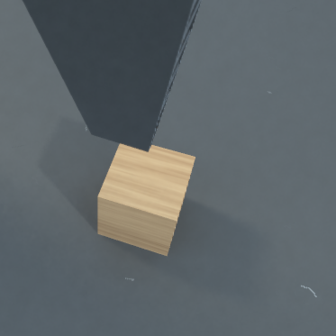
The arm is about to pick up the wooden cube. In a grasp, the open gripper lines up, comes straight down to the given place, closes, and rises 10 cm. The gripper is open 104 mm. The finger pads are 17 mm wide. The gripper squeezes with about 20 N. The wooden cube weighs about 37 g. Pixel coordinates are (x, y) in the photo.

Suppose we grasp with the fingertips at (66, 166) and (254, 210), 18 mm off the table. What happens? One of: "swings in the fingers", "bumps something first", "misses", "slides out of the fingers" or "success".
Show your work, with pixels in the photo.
Way in: clear.
The fingers overlap it by 21 mm from their tips.
Width at the pads: 40 mm
Once gripped, the pads press on it head-on.
Weight: about 37 g
Center of mass: (144, 196), 8 mm horizontally from the middle of where it's gripped
The pads can hold that.
Answer: success
